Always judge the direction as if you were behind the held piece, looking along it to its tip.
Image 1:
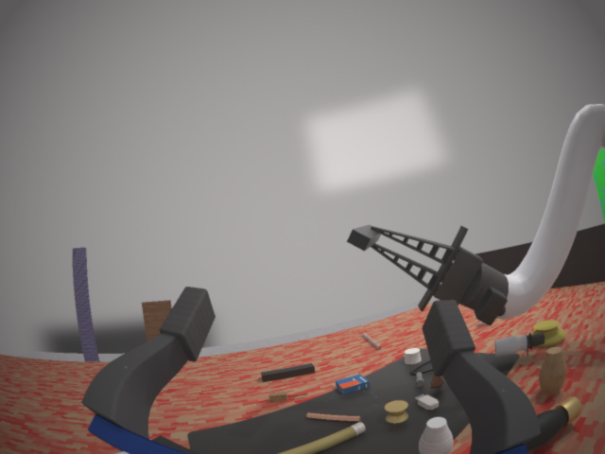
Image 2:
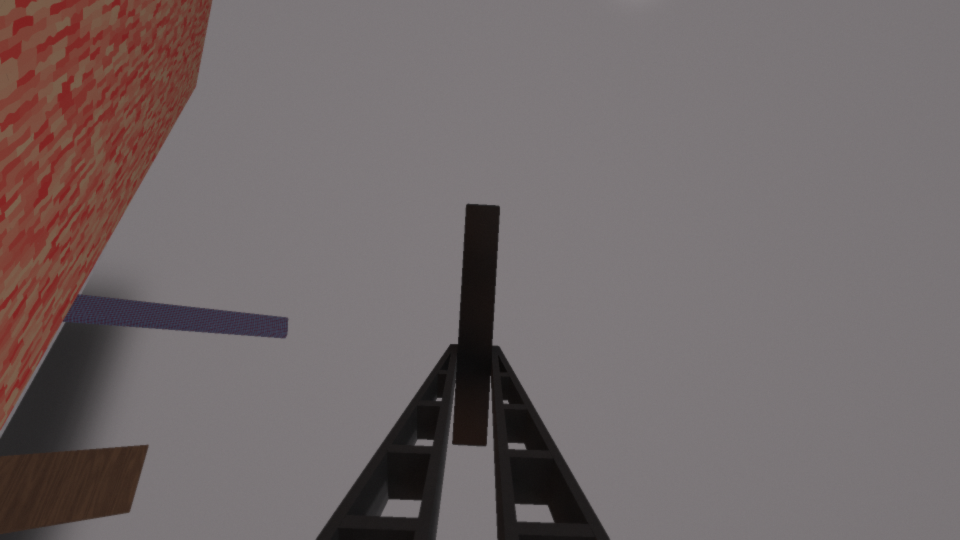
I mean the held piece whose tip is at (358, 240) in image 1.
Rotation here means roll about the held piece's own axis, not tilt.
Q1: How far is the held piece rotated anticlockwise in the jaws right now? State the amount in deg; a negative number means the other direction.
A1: 0
